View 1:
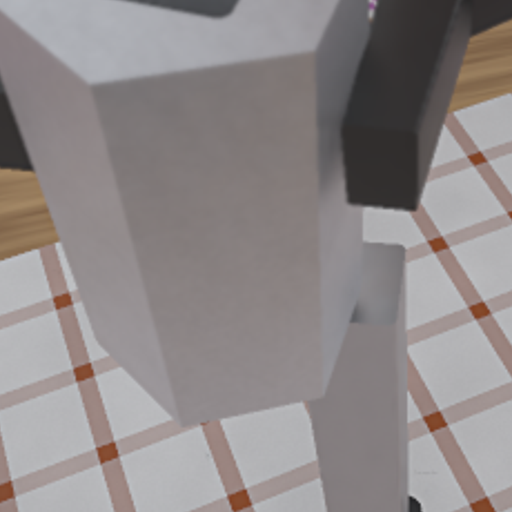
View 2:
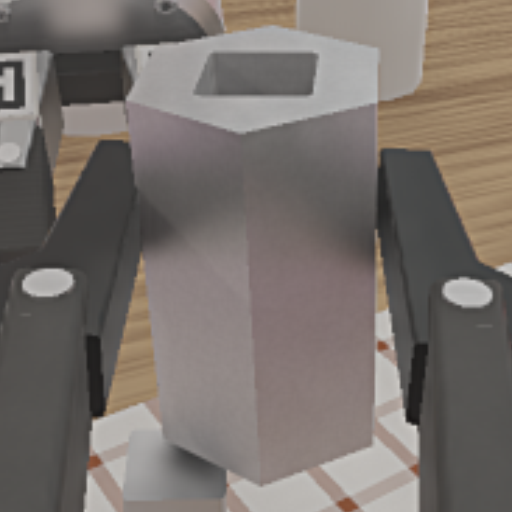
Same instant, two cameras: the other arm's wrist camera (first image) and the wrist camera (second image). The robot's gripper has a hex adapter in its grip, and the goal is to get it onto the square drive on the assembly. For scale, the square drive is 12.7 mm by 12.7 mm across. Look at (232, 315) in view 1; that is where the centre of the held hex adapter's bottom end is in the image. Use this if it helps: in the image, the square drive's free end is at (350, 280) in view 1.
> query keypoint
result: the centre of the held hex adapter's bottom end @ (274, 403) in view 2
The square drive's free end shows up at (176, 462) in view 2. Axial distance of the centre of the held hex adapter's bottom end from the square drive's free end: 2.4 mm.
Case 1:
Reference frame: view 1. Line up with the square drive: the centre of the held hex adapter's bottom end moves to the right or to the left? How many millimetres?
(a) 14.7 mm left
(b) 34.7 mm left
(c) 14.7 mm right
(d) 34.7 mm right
c
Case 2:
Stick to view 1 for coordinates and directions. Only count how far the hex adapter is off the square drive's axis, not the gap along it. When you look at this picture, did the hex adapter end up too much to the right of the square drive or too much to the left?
left
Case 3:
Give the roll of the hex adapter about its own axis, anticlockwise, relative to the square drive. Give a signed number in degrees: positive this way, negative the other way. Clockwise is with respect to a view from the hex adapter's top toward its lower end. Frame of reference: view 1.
-8.0
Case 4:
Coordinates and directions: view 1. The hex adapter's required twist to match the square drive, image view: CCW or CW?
CCW
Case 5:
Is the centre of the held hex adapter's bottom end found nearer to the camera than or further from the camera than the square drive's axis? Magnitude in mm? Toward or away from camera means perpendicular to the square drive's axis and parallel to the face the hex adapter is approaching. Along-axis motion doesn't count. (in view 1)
nearer, 4.2 mm
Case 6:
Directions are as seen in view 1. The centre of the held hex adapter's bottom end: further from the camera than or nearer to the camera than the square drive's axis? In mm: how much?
nearer, 4.2 mm
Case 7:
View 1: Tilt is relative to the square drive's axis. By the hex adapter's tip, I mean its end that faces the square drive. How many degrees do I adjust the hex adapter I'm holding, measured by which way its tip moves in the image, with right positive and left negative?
3.5°
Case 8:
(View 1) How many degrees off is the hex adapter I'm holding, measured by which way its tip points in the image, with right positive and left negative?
-3.5°
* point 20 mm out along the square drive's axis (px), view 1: (340, 165)
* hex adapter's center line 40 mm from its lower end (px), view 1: (189, 39)
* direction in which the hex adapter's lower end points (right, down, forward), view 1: [-0.03, 0.60, 0.80]
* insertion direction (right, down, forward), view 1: [0.03, 0.60, 0.80]
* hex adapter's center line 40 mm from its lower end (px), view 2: (261, 136)
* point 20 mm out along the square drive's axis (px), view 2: (173, 335)
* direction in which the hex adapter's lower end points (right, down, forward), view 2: [0.02, 0.89, 0.46]
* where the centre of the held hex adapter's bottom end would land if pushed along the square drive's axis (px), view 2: (273, 417)
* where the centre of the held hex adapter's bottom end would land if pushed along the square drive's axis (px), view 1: (235, 327)
